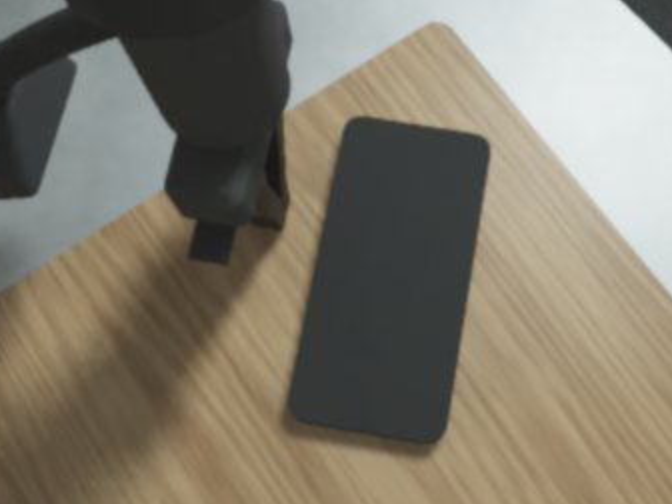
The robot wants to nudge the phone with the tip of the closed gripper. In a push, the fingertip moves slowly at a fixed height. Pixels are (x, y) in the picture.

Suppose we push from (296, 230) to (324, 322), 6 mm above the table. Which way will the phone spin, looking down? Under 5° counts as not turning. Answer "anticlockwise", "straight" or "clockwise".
anticlockwise
